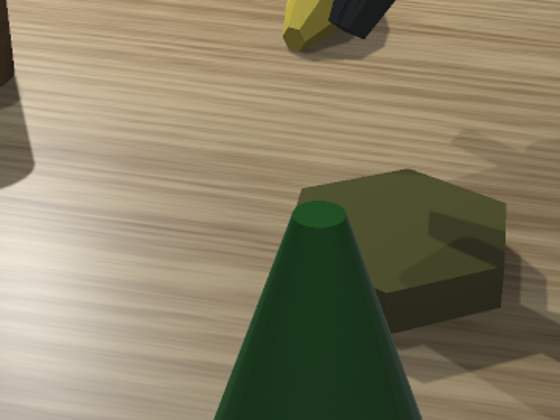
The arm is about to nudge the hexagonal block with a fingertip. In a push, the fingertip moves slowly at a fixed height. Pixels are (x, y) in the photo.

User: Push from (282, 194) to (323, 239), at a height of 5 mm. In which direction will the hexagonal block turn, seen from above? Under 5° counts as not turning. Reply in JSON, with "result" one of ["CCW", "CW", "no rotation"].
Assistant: {"result": "CCW"}
